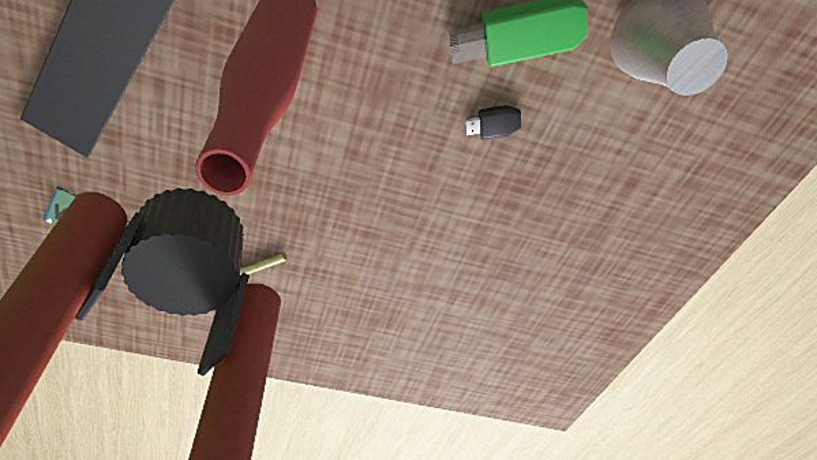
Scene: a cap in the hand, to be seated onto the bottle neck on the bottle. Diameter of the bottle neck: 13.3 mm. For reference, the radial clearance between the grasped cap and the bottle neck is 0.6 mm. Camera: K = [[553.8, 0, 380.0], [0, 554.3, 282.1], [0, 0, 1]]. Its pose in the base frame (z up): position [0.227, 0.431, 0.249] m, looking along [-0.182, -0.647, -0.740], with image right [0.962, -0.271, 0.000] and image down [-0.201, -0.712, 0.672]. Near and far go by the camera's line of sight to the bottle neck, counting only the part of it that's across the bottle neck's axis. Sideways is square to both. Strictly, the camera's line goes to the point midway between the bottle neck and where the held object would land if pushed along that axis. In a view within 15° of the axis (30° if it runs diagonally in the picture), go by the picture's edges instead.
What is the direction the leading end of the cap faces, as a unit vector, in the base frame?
[-0.09, 0.06, -0.99]

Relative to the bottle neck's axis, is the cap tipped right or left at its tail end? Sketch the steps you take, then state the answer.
Leading end at x=191, y=230
10 mm back along its center line: x=184, y=264
If it were straight, that would be at x=177, y=263
The difference has a component of 6.3 px right
At about 5.7 px/mm, that's 6.3 / 5.7 = 1.1 mm
Its tail end leans asin(1.1 / 10) = 6° that way, so its leading end points left
Answer: right

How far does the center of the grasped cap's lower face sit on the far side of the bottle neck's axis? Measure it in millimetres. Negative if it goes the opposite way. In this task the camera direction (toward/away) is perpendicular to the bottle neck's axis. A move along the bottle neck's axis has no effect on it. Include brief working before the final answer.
Leading end at x=191, y=230, bottle neck at x=223, y=173
Gap along the axis ≈ 28.5 mm
Pushed straight on, it lands at x=221, y=158
Its miss has a component of 13.3 px towards the camera
Scale that way ≈ 3.49 px/mm
Offset = 13.3 / 3.49 = 3.8 mm
Answer: -3.8

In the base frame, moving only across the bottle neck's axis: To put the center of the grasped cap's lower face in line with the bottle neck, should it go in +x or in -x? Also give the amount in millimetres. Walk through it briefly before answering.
Move right ≈ 1.6 mm, along [0.71, -0.70, 0.00]
Move away from the camera ≈ 3.8 mm, along [-0.70, -0.71, 0.00]
x: 1.6 × 0.71 + 3.8 × -0.7 = -1.5 mm
Answer: -x, 1.5 mm

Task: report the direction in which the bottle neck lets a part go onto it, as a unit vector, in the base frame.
[0.00, 0.00, -1.00]
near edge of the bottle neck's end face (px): x=232, y=151
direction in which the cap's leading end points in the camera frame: [-0.11, -0.69, 0.71]
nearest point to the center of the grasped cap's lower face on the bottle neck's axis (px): x=193, y=246
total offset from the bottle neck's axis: 4.1 mm
